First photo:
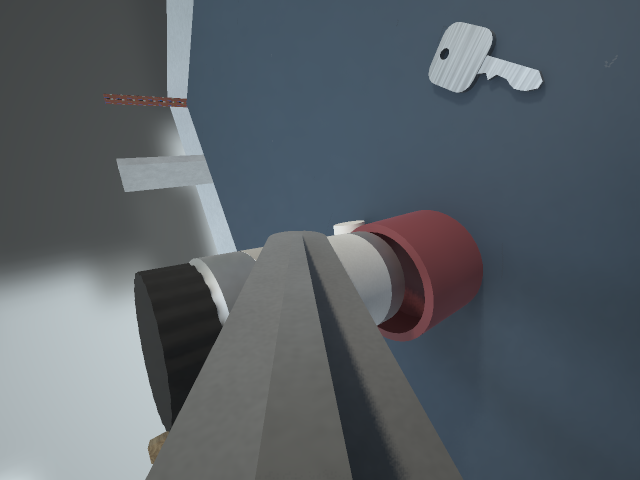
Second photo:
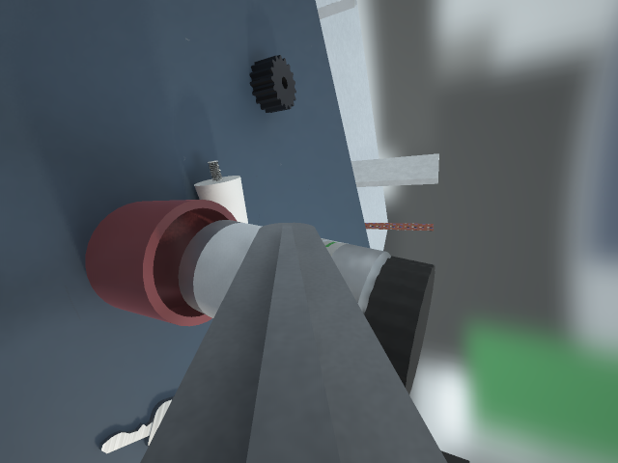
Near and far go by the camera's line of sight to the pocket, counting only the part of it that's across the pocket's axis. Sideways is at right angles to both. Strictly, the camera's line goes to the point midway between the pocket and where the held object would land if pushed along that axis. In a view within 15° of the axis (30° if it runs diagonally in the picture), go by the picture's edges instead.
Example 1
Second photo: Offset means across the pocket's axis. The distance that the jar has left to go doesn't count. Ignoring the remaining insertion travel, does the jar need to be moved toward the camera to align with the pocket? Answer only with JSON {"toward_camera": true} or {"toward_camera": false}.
{"toward_camera": true}
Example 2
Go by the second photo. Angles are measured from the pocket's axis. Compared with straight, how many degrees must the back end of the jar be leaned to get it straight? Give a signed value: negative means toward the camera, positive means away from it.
+3°
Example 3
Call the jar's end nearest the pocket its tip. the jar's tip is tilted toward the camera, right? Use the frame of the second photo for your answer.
no
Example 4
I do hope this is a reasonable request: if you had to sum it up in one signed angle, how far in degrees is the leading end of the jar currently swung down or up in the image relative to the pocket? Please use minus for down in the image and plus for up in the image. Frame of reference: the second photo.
+8°
